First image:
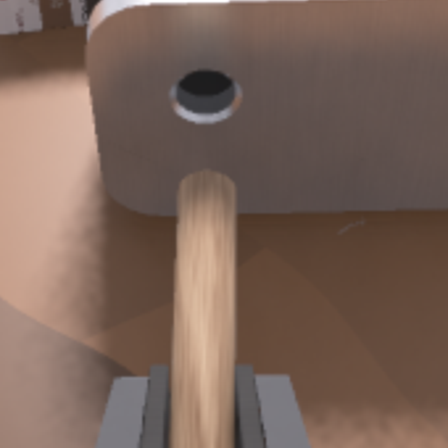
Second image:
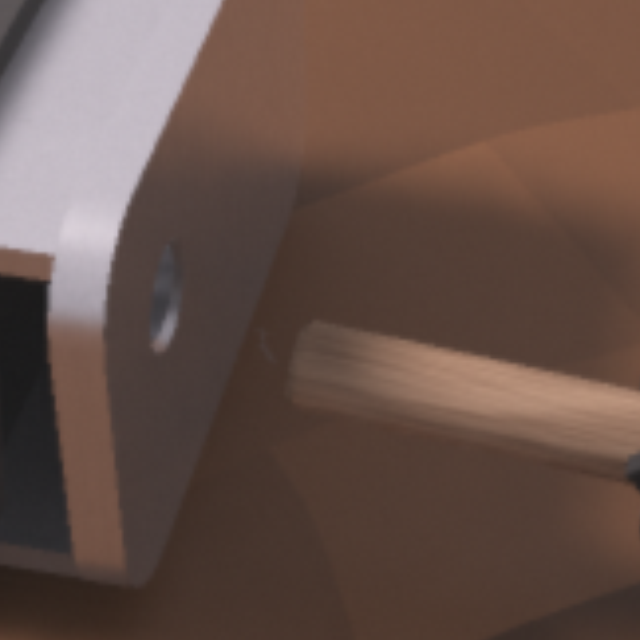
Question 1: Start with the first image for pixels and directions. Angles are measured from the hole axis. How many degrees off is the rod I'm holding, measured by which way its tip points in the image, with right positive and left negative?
2°

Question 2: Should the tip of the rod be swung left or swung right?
It should be swung left.

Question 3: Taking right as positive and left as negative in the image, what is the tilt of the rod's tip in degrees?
2°

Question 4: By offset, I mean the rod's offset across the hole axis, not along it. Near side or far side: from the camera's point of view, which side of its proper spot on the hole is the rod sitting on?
Far side

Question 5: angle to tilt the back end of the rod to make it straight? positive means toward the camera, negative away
+3°

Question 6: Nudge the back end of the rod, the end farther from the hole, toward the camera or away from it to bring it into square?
Toward the camera

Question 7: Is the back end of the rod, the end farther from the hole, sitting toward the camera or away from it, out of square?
Away from it
